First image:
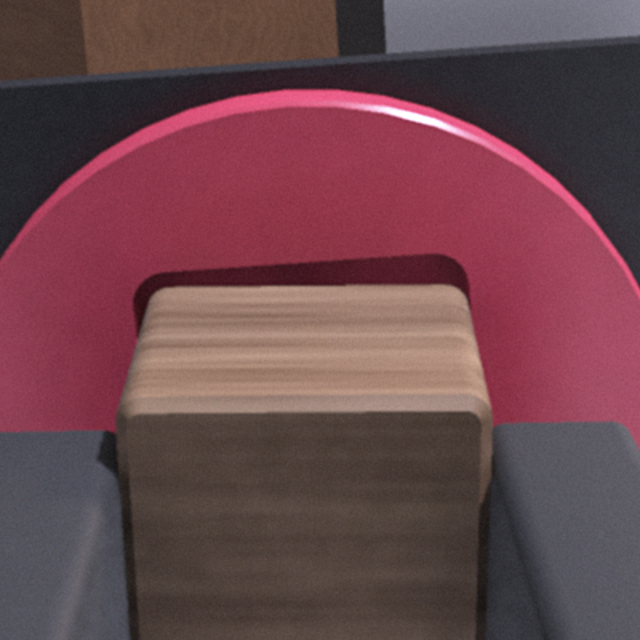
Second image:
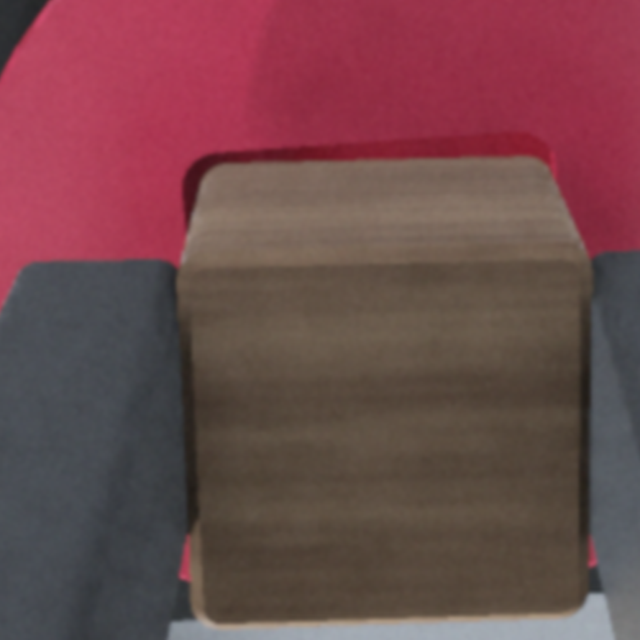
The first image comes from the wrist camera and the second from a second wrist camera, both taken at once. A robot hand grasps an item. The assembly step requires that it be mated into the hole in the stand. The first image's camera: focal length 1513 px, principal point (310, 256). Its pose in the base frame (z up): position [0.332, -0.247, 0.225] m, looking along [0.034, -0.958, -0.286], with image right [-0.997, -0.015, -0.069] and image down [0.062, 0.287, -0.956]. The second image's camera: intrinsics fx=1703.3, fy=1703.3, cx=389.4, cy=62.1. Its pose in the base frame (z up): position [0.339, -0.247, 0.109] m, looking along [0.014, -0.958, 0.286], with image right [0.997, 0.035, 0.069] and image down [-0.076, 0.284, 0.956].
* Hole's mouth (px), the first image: (309, 420)
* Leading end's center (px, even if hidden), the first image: (309, 425)
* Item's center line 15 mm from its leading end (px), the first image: (307, 508)
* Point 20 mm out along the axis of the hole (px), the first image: (312, 516)
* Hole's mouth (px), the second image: (379, 314)
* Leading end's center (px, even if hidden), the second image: (379, 322)
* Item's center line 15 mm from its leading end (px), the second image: (384, 395)
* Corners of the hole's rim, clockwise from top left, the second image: (177, 155), (554, 128), (569, 465), (214, 489)
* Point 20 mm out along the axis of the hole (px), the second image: (380, 432)
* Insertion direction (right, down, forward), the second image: [-0.01, -0.29, 0.96]
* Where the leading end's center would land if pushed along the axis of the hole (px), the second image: (379, 315)
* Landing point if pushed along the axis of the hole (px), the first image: (309, 419)

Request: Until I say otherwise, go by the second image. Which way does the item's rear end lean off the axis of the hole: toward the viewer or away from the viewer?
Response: Toward

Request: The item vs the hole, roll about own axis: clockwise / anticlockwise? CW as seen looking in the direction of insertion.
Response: Clockwise

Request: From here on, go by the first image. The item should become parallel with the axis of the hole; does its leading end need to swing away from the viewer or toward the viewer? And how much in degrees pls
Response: 4° away

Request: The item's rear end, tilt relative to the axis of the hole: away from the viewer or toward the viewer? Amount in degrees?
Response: 4° away

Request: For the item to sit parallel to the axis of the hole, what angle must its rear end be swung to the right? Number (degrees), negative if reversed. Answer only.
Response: 1
